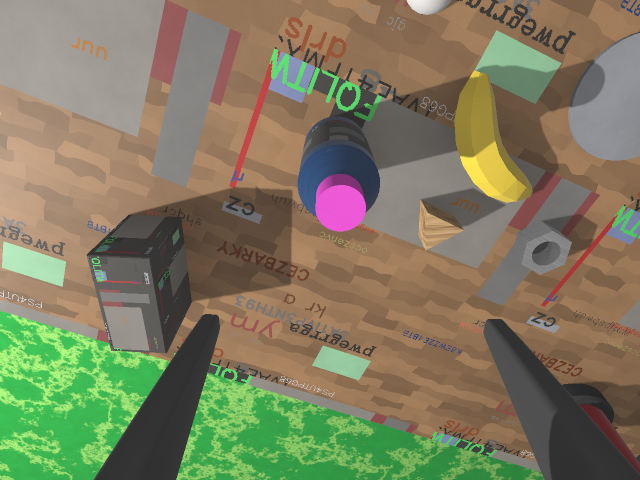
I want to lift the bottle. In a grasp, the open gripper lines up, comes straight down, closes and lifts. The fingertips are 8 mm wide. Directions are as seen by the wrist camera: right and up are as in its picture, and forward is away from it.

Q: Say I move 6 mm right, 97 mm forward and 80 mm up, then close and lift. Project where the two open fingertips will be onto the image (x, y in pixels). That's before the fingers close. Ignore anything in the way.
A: (271, 146) and (424, 148)

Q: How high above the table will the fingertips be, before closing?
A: 103 mm

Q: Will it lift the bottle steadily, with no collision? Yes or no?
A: No

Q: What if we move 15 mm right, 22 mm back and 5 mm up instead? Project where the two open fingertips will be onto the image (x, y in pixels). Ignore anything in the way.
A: (255, 318) and (573, 324)
